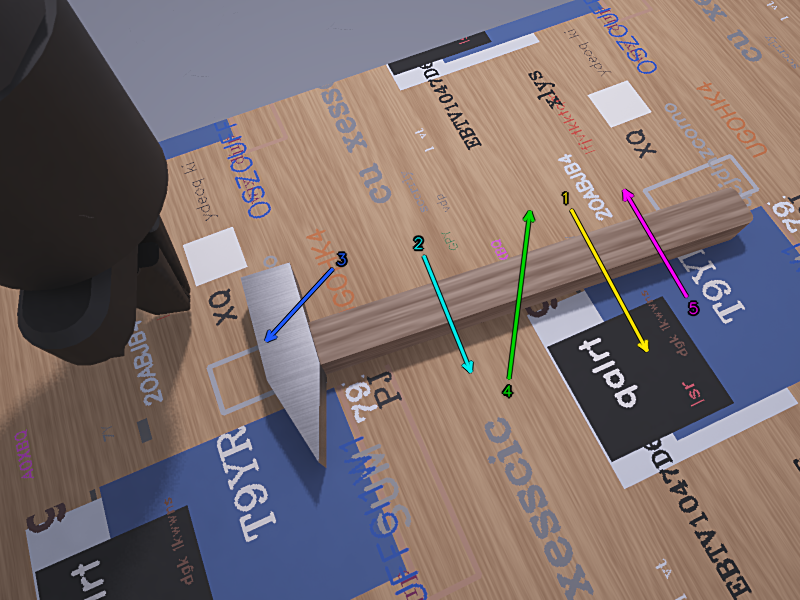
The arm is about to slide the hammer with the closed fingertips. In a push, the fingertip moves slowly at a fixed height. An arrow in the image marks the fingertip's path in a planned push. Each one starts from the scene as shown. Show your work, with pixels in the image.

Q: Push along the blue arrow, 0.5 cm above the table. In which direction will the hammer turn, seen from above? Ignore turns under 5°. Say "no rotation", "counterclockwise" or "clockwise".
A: Center of mass: (325, 338)
Path: (332, 269) to (267, 340)
Looking along the push, its line passes 2.5 cm right of the center of mass.
Pushing on the right turns it counterclockwise.
Answer: counterclockwise

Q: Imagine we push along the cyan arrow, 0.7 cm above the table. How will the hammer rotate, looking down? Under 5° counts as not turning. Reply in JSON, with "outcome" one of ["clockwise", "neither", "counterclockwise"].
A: Center of mass: (325, 338)
Path: (424, 256) to (470, 371)
Looking along the push, its line passes 6.2 cm left of the center of mass.
Pushing on the left turns it clockwise.
Answer: {"outcome": "clockwise"}

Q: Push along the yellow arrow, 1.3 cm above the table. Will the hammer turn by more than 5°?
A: Center of mass: (325, 338)
Path: (571, 210) to (646, 350)
Looking along the push, its line passes 14.4 cm left of the center of mass.
Pushing on the left turns it clockwise.
Answer: Yes.
